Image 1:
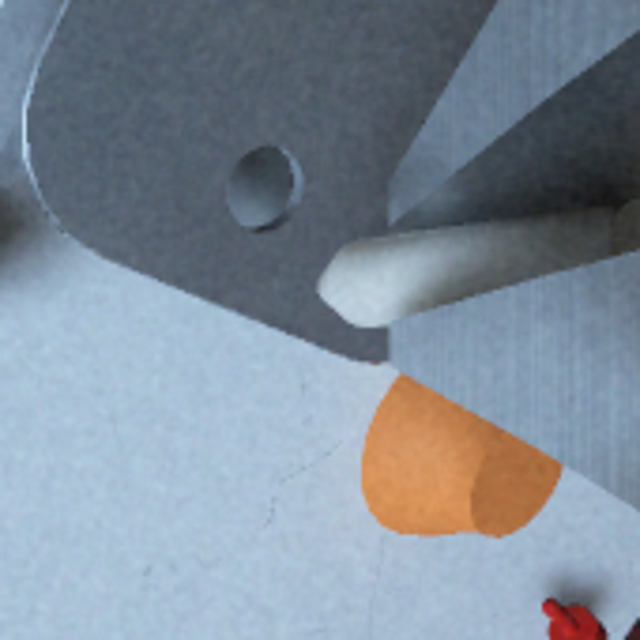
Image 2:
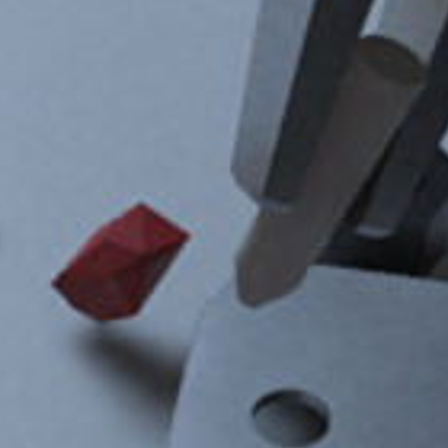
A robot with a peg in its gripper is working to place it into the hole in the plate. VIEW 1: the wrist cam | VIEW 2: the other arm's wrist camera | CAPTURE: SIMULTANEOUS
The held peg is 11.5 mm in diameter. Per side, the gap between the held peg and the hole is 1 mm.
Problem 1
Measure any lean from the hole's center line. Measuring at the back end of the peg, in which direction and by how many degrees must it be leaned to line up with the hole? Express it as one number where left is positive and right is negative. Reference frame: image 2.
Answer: +22°
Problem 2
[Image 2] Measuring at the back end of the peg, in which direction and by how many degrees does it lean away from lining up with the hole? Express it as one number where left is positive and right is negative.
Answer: -22°
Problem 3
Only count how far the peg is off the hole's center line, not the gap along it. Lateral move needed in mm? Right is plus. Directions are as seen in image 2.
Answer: 8.2 mm
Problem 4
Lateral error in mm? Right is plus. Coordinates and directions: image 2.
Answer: -8.2 mm
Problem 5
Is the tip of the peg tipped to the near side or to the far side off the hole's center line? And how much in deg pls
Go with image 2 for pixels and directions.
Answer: near side, 4°
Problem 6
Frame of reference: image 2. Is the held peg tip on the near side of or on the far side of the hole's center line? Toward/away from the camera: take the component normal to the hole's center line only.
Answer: far side
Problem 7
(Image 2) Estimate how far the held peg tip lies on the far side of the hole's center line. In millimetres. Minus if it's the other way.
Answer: 2.1
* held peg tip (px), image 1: x=330, y=287
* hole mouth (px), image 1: x=266, y=189
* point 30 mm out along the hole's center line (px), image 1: x=387, y=246
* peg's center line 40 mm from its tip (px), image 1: x=563, y=264
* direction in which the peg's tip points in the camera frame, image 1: [-0.72, 0.00, 0.69]
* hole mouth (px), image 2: x=291, y=418
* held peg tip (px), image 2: x=249, y=298
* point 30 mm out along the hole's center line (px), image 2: x=302, y=288
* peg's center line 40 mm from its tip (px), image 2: x=361, y=111
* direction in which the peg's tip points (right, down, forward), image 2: [-0.41, 0.68, 0.61]
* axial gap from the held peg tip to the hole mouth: 24.9 mm
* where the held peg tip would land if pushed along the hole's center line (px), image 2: x=242, y=405
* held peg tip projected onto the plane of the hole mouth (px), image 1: x=235, y=235
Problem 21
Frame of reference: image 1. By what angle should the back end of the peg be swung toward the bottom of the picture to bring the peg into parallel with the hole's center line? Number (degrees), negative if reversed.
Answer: 21
